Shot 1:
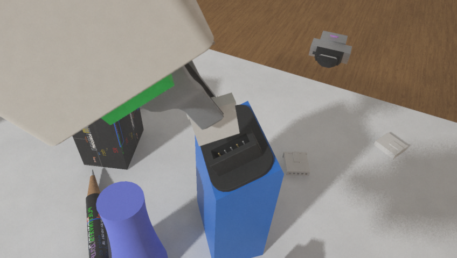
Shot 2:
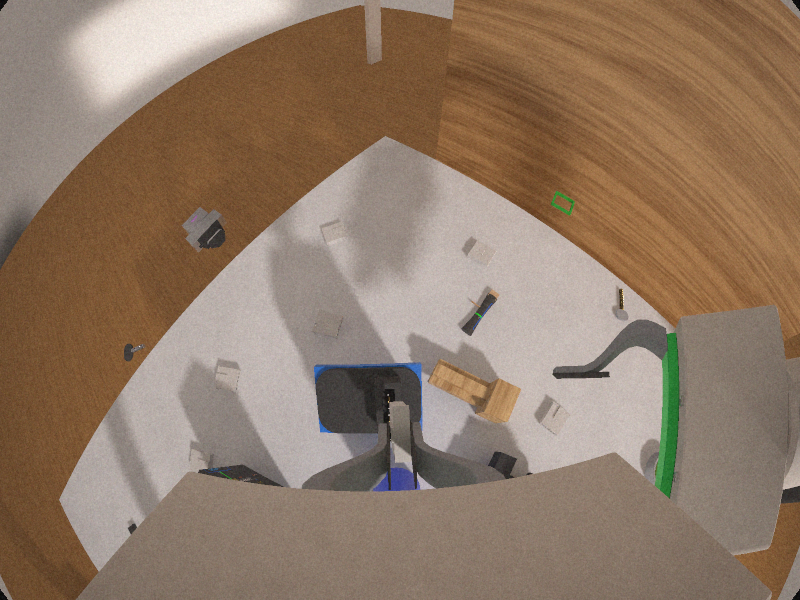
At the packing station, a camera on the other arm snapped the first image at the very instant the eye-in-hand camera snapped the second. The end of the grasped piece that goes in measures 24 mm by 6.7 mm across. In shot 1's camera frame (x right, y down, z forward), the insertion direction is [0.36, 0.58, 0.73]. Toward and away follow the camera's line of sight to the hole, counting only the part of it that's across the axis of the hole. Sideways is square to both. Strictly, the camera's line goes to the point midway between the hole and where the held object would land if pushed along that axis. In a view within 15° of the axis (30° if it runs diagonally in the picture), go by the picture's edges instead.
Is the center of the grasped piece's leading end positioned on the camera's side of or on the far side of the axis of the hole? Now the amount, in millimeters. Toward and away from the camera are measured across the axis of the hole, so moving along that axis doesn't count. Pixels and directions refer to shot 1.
3.8 mm to the camera's side
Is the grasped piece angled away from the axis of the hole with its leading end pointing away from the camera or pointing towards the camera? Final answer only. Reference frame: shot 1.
Away
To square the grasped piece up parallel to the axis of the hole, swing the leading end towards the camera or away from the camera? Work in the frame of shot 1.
Towards
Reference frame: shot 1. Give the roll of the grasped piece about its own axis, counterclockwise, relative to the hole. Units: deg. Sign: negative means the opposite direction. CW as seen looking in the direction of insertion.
0
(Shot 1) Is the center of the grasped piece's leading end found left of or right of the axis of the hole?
Left
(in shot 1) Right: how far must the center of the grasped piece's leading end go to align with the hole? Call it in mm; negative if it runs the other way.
2.4
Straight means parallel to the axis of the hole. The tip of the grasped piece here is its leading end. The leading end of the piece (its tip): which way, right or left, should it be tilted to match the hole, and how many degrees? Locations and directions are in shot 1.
Right, 12°
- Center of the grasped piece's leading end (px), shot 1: (217, 135)
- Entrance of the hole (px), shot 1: (229, 146)
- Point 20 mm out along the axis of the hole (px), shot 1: (217, 127)
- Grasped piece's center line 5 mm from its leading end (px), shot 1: (216, 130)
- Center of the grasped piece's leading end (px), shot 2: (396, 424)
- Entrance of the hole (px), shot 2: (388, 409)
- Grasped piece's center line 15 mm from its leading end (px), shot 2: (399, 429)
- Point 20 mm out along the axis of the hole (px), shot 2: (388, 423)
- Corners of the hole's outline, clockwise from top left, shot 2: (381, 389), (394, 388), (396, 428), (383, 429)
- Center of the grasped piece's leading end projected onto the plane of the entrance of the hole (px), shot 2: (396, 411)
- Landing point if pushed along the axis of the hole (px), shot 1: (229, 152)
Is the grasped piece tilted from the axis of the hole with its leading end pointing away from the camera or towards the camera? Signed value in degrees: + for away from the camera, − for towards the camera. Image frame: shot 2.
14
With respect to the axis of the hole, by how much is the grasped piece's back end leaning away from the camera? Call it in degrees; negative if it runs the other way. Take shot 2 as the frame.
-14
